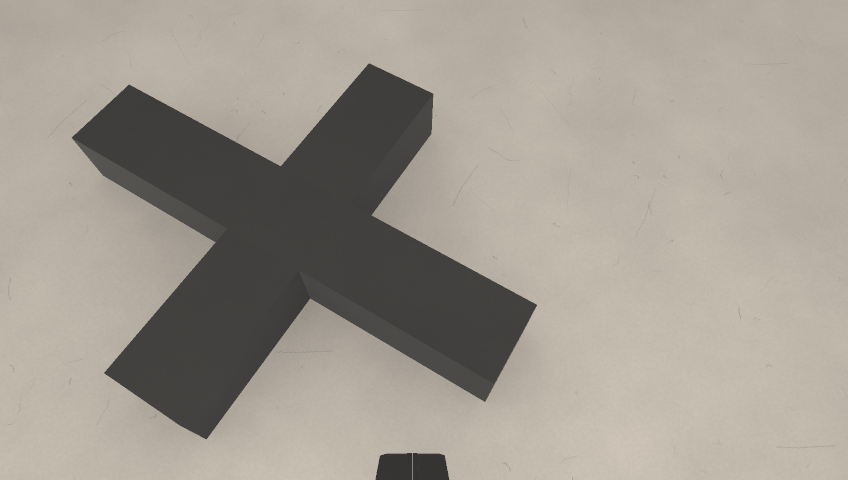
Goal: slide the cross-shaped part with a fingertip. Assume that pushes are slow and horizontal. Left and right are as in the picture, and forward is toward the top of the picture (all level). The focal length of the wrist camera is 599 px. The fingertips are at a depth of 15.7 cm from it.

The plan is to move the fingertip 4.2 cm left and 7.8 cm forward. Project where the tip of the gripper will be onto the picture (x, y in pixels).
(282, 201)

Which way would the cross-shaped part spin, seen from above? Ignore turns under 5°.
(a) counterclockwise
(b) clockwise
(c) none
c

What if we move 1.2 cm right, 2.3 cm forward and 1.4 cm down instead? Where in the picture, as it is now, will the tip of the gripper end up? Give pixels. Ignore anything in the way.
(453, 385)

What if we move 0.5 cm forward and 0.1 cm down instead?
(412, 439)

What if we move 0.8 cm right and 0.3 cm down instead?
(441, 460)
